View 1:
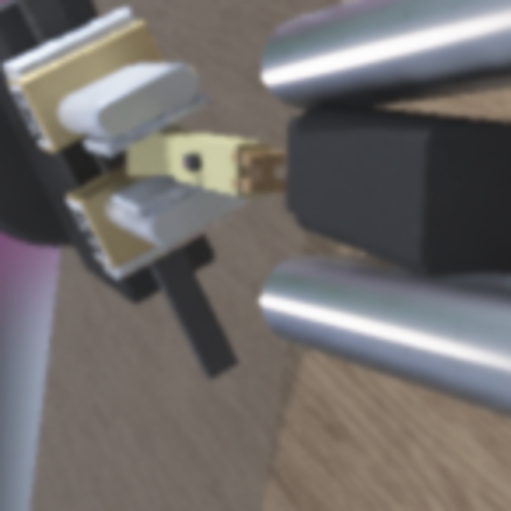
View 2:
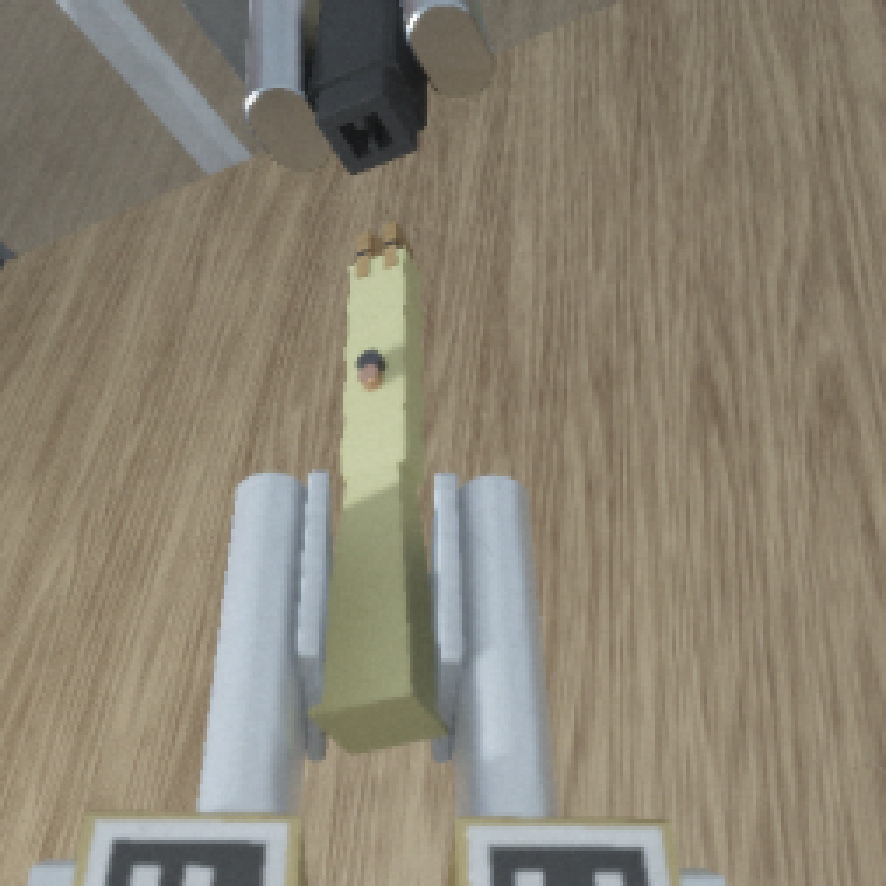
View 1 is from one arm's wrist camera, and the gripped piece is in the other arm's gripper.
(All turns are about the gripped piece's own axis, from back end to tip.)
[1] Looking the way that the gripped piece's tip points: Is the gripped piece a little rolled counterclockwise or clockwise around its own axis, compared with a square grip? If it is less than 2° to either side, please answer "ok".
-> Counterclockwise
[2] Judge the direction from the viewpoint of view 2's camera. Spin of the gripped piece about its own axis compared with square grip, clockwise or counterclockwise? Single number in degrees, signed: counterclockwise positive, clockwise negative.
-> 25.8
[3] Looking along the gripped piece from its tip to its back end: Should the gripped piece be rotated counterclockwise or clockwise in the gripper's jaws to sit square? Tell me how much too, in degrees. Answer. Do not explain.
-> Counterclockwise, 25.8°
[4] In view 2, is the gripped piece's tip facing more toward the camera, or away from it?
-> Away
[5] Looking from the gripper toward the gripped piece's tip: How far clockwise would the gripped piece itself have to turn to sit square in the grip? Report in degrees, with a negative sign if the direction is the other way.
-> 25.8
